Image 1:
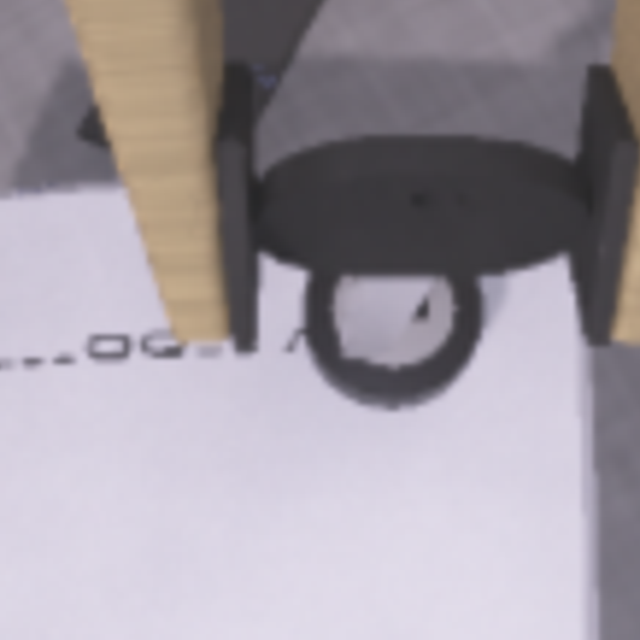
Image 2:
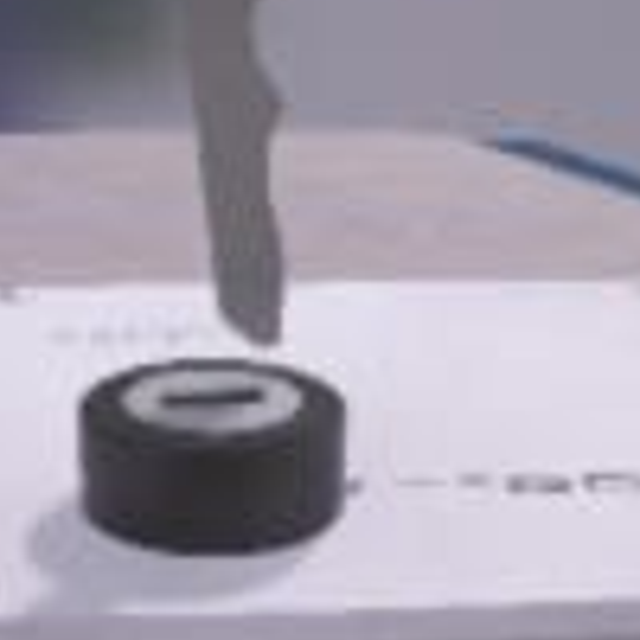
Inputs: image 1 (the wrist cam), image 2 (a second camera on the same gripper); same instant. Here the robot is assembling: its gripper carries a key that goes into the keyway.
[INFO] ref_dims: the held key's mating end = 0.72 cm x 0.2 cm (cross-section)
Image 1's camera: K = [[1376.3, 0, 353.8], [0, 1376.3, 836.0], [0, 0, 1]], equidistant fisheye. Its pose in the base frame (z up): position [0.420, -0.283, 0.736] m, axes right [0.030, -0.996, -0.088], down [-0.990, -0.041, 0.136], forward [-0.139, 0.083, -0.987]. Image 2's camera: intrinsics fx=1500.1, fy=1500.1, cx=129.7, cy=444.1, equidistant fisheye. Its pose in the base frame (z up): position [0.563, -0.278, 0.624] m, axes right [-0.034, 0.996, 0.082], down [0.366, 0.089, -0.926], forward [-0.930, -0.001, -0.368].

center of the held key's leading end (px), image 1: x=352, y=348
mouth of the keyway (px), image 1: x=393, y=308
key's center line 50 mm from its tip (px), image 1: x=435, y=186
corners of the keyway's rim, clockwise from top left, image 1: x=357, y=296, x=429, y=296, x=429, y=319, x=357, y=320
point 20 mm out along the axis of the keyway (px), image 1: x=401, y=257
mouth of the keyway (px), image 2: x=212, y=399
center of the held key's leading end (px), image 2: x=267, y=343
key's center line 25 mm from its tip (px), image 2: x=233, y=20
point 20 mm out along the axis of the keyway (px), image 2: x=212, y=132
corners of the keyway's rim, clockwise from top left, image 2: x=158, y=393, x=263, y=391, x=267, y=404, x=159, y=406
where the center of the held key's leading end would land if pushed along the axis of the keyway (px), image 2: x=267, y=375
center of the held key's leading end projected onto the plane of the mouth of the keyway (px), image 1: x=352, y=354
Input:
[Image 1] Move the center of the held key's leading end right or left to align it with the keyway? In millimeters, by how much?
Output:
right, 4.5 mm
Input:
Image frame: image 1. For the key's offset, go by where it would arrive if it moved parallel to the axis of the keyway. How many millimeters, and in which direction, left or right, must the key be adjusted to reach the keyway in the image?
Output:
4.5 mm, right
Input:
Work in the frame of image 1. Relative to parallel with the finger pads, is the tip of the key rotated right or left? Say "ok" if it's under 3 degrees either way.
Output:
left
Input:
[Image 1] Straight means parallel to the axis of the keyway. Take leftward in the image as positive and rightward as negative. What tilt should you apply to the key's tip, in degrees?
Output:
-6°
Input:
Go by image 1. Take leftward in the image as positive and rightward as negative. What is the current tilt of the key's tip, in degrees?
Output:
6°
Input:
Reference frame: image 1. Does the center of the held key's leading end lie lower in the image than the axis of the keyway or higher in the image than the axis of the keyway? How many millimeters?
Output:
lower, 5.3 mm
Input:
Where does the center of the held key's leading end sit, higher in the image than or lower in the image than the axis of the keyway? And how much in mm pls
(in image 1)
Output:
lower, 5.3 mm
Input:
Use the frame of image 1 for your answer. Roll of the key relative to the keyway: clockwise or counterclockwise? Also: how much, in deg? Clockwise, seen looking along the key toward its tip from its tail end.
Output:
0 degrees
